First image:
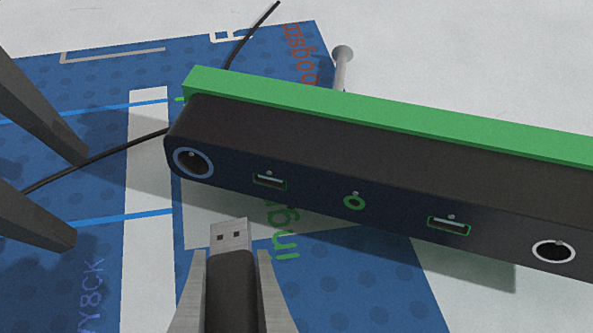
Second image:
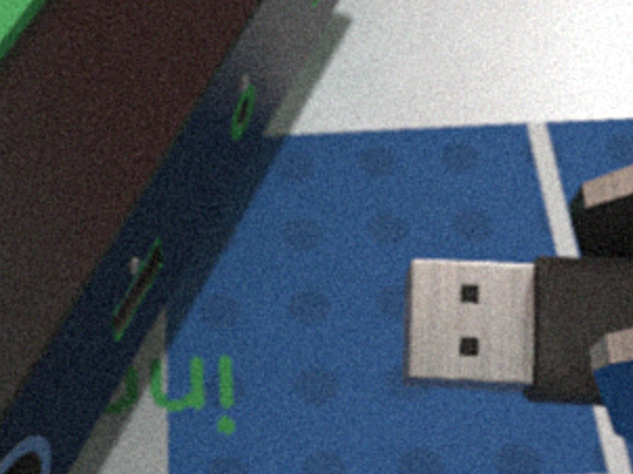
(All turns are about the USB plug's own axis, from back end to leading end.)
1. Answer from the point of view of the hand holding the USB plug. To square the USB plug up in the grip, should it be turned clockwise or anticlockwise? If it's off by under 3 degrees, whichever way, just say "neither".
clockwise
